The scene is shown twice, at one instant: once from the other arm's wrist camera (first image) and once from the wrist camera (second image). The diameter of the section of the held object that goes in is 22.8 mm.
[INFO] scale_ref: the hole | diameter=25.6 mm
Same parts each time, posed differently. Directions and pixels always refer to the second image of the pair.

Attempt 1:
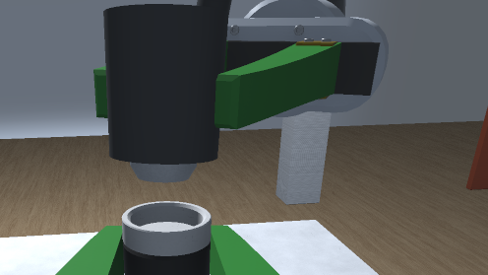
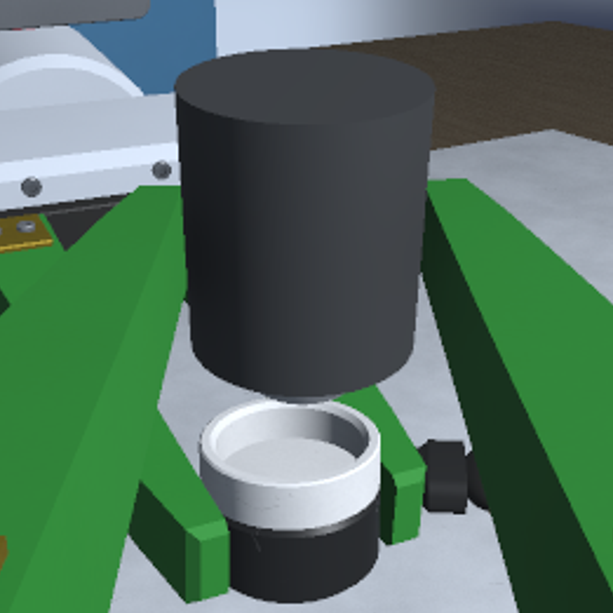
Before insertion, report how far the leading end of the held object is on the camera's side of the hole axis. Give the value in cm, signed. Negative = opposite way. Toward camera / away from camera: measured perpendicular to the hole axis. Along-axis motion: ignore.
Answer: 0.22
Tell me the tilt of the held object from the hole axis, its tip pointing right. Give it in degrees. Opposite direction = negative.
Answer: -1
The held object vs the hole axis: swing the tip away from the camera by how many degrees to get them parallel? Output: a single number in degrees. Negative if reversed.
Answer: -5
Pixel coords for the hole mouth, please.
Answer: (289,436)
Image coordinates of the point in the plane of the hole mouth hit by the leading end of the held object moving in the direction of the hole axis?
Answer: (302,442)

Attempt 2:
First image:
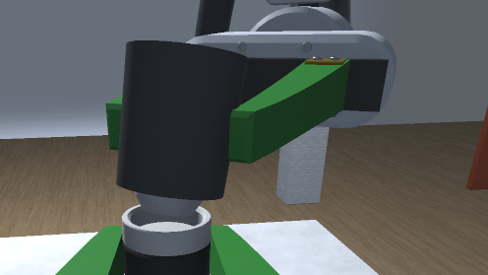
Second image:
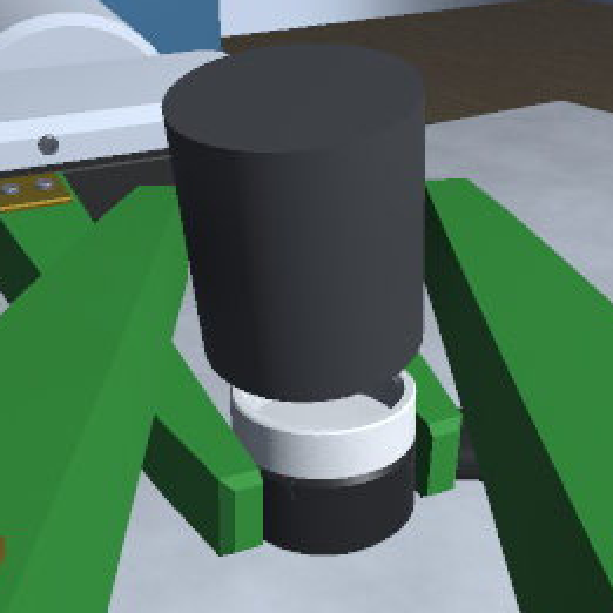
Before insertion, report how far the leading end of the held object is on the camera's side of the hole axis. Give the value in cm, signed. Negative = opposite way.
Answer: -0.18
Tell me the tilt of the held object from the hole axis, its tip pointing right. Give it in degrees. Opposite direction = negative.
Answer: 3
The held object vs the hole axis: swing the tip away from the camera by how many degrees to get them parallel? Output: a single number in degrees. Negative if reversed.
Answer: -11
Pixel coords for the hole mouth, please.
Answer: (322,386)
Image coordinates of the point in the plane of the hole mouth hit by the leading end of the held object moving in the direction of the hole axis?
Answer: (316,381)

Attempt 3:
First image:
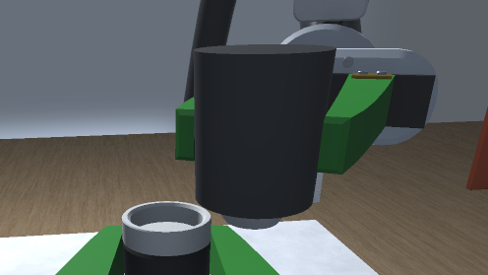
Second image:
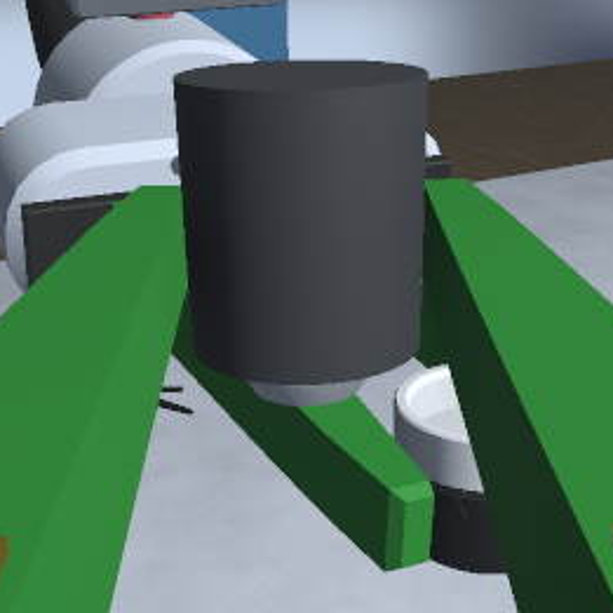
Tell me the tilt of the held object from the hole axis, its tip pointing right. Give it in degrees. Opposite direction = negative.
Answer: 0
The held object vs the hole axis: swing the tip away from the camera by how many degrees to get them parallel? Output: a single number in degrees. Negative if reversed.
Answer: 2
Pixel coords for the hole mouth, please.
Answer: (489,398)
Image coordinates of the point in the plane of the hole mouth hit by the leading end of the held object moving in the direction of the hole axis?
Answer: (307,401)

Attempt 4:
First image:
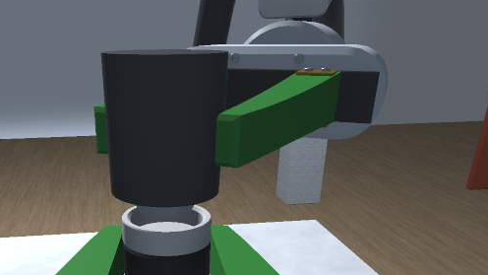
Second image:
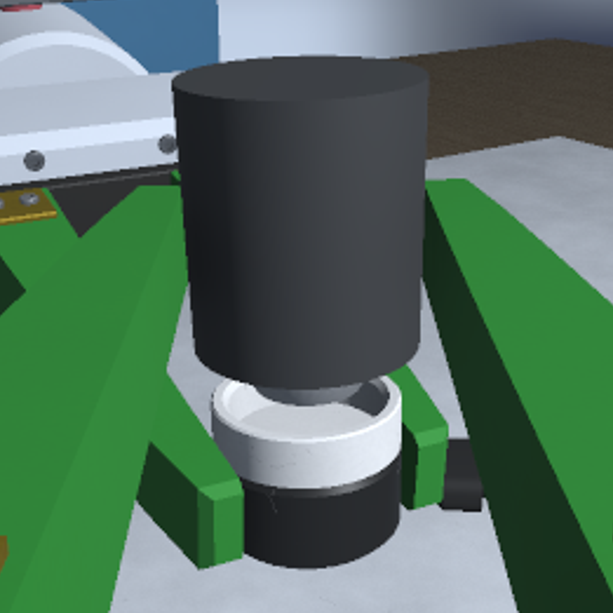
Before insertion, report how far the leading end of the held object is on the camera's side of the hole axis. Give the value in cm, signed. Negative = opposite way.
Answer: -0.04
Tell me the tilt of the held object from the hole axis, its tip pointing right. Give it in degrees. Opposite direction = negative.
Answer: 0
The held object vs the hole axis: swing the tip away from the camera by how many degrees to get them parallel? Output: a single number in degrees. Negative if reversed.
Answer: 0
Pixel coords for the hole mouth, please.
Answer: (305,394)
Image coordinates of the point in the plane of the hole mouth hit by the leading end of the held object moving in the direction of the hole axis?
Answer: (308,393)
